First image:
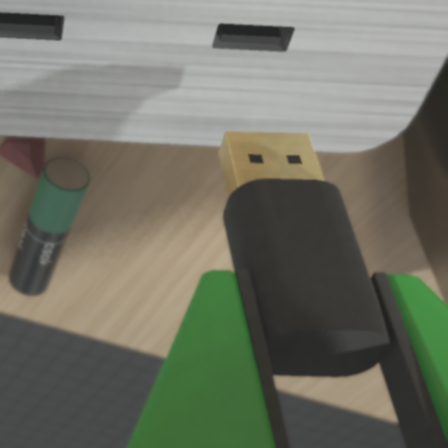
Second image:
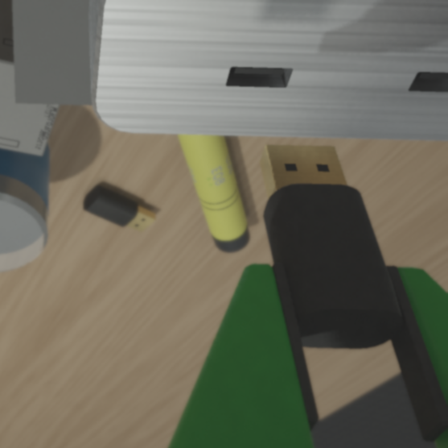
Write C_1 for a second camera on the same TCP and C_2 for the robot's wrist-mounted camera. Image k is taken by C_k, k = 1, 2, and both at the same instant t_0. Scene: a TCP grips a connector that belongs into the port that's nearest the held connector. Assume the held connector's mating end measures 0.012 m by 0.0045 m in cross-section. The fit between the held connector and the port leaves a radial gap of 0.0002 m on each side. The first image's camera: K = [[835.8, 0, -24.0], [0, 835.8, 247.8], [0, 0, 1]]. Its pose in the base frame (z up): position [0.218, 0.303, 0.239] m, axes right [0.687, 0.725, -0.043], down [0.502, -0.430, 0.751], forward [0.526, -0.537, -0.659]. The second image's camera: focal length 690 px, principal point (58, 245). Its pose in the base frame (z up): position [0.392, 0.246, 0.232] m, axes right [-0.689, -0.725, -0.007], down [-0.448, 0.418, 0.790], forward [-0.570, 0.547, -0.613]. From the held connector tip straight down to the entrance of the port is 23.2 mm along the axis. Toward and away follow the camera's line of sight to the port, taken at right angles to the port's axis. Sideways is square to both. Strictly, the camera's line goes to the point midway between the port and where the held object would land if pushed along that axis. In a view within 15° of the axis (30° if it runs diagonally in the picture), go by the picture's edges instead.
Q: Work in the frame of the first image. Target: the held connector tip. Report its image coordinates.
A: (262, 142)

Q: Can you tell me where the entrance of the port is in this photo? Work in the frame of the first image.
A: (252, 37)

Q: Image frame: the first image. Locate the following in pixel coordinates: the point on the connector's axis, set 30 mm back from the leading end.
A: (310, 312)

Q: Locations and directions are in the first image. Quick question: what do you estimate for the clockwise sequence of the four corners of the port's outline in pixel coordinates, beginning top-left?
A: (218, 22), (296, 26), (286, 52), (210, 48)

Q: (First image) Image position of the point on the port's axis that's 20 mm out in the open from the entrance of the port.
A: (276, 118)

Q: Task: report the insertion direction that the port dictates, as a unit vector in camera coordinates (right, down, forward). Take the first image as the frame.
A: [0.04, -0.75, 0.66]

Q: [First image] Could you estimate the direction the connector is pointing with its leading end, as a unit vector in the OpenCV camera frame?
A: [0.03, -0.77, 0.64]

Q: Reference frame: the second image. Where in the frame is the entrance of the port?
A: (258, 77)

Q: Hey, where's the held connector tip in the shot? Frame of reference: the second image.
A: (296, 154)

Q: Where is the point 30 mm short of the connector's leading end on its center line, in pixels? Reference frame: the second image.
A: (336, 295)

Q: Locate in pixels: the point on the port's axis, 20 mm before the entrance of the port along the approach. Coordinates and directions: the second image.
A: (278, 149)

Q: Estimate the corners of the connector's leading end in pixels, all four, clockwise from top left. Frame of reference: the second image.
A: (264, 143), (335, 145), (327, 164), (258, 162)

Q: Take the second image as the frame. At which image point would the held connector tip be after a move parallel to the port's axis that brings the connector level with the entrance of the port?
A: (272, 69)

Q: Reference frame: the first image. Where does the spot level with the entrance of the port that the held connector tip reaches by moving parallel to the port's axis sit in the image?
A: (236, 47)

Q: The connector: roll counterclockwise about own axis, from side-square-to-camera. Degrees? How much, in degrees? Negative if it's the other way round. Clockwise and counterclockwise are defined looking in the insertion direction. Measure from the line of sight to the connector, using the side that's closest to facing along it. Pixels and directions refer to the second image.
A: -26

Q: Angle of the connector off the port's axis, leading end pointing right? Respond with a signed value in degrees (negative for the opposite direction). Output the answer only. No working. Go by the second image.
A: 0

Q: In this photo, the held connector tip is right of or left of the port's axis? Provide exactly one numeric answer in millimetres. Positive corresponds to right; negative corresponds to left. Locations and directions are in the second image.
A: +2.7

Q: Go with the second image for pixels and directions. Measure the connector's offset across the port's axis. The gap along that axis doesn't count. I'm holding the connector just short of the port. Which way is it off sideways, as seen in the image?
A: Right.

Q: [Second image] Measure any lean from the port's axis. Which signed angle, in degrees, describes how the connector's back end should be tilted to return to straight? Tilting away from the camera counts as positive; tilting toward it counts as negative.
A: +2°

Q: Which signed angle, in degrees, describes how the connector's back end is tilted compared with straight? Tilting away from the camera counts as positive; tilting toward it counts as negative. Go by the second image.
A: -2°

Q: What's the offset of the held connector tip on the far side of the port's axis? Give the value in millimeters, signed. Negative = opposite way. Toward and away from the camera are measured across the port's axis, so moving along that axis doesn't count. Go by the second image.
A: -0.9

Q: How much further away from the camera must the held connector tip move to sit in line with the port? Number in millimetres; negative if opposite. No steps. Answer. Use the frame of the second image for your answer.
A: +0.9

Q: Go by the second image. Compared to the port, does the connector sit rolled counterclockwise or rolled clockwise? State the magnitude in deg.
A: Counterclockwise, 1°

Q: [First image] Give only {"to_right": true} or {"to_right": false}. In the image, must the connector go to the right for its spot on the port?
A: {"to_right": true}

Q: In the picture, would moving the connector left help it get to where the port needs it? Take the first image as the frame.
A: No
